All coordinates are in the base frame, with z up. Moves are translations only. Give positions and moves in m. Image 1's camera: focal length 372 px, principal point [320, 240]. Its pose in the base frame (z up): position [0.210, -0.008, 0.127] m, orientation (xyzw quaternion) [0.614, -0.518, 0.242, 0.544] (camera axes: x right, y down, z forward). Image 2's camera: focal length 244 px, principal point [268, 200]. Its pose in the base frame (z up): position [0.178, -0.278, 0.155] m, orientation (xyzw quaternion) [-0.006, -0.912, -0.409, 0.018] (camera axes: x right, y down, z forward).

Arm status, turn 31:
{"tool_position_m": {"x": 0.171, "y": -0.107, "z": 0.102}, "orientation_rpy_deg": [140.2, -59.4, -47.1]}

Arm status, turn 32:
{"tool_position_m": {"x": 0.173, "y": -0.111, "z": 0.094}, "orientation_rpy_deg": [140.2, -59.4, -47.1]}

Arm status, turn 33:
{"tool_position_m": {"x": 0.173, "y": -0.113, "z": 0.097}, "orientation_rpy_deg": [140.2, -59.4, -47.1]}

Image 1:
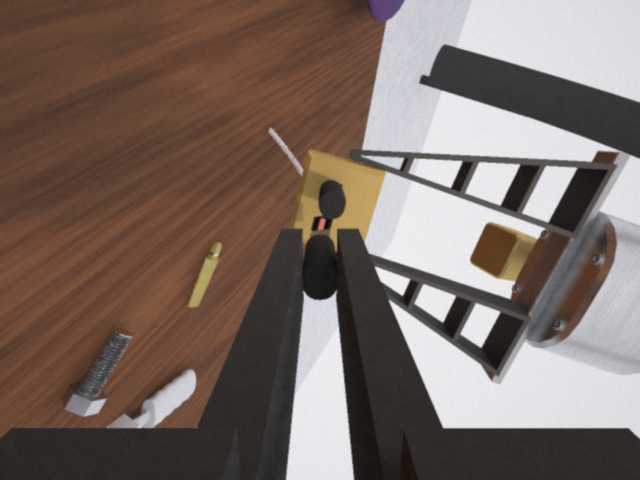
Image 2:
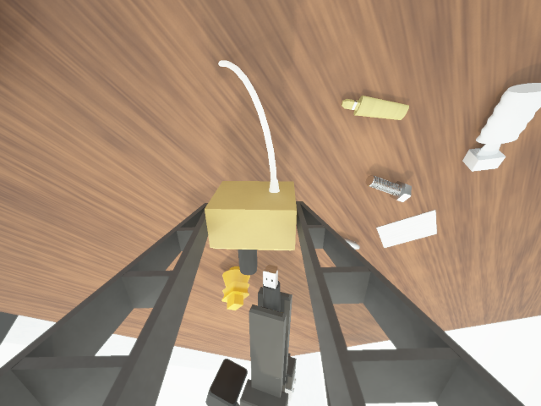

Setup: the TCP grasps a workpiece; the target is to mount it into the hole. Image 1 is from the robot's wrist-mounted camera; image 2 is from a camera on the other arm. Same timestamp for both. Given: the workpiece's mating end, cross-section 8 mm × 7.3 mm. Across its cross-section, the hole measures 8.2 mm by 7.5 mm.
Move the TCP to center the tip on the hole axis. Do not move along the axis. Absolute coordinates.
{"x": 0.171, "y": -0.113, "z": 0.098}
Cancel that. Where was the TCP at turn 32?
{"x": 0.173, "y": -0.111, "z": 0.094}
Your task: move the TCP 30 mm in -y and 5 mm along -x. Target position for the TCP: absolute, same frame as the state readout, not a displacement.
{"x": 0.168, "y": -0.143, "z": 0.097}
